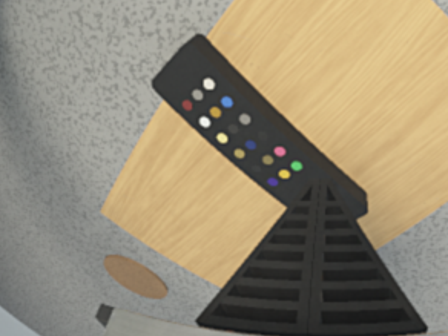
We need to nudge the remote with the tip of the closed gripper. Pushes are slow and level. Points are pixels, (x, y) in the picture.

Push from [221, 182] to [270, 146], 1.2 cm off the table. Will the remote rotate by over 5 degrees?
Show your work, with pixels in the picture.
In the picture, it goes mostly right.
The center of mass is at [266, 148].
The push's line passes through the center of mass.
Pushing right, through the center of mass, slides it with almost no turn.
Answer: No
